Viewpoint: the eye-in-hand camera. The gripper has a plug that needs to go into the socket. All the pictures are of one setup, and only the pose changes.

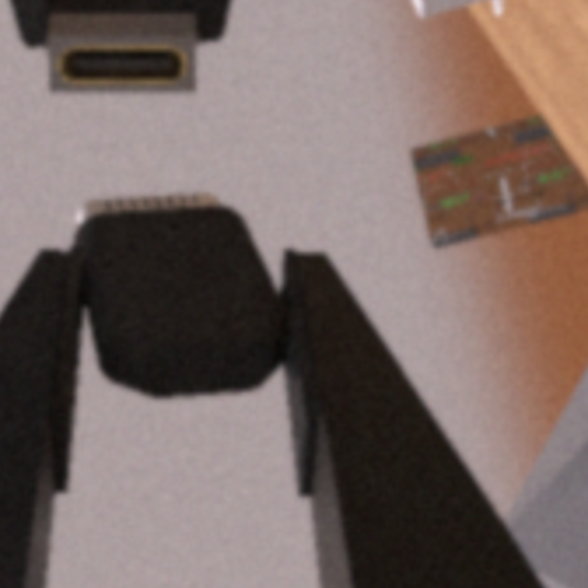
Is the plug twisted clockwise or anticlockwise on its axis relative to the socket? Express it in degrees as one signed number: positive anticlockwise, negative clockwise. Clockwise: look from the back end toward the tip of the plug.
0
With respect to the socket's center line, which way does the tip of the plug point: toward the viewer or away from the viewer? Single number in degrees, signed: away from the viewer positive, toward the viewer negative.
+3
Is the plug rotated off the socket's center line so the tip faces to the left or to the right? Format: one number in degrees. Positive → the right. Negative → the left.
-8
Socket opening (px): (122, 65)
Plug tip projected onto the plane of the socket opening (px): (146, 66)

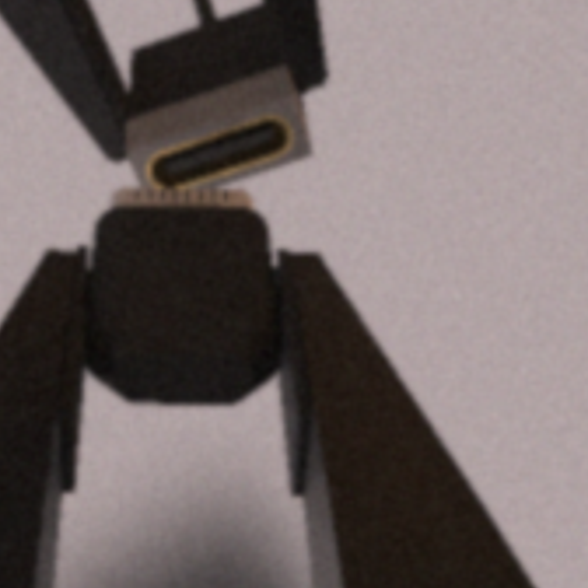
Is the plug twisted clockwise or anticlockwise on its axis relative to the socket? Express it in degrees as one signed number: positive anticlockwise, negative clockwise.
-22
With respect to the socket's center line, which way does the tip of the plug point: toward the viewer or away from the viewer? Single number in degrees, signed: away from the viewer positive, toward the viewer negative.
+1
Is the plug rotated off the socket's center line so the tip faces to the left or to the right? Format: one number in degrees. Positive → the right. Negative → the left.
0
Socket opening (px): (219, 154)
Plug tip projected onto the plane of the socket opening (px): (180, 168)

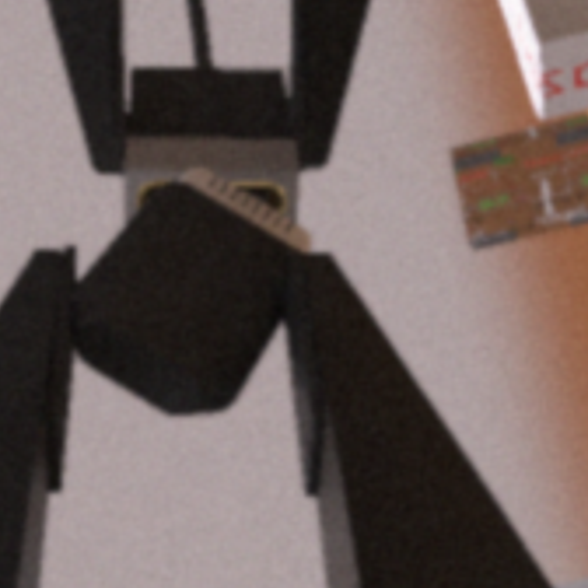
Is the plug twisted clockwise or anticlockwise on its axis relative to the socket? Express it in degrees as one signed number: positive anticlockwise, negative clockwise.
-24
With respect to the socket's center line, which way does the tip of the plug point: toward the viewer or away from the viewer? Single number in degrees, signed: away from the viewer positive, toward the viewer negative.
+3
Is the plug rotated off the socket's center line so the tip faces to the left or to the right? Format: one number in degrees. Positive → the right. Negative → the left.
+20
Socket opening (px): (211, 202)
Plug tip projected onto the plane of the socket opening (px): (245, 181)
